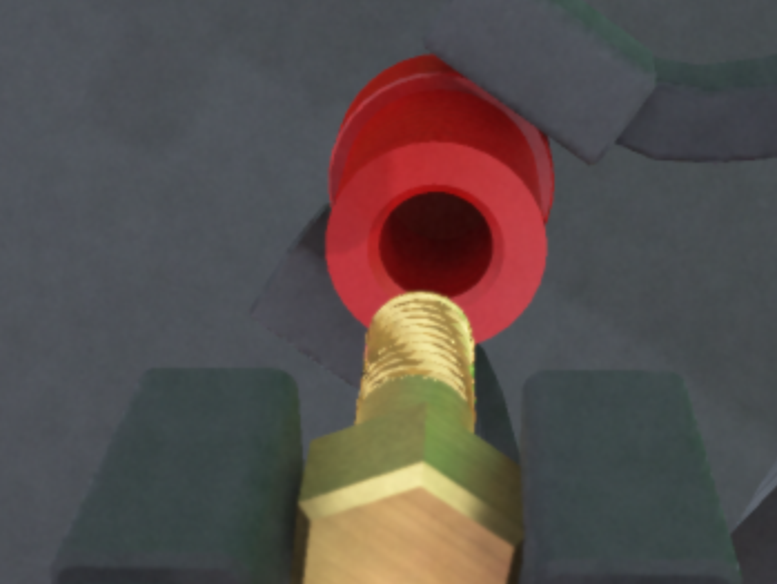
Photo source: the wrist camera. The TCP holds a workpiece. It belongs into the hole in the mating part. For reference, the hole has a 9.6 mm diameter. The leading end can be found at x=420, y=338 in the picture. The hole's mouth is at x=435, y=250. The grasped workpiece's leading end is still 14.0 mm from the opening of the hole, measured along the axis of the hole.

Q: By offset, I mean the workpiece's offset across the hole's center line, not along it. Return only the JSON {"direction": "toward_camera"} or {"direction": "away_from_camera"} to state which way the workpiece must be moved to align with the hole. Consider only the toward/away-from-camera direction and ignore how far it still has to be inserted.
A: {"direction": "toward_camera"}
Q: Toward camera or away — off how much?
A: 1 mm away from the camera.
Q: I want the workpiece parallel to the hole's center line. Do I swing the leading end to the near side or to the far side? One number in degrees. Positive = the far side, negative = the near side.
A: +2
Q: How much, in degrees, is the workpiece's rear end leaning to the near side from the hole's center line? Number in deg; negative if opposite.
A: -2
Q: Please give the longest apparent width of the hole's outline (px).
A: 115
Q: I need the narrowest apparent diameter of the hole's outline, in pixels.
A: 108
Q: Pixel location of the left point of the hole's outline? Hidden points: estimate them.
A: x=378, y=246
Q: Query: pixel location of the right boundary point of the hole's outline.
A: x=493, y=255
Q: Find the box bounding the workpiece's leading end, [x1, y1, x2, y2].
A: [368, 290, 472, 383]
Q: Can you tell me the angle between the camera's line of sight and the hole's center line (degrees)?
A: 21
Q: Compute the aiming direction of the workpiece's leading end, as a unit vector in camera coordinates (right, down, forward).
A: [0.04, -0.53, 0.85]
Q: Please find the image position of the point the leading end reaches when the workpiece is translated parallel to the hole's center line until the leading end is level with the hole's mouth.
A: x=427, y=266
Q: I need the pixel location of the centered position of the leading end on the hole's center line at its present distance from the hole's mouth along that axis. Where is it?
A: x=430, y=321
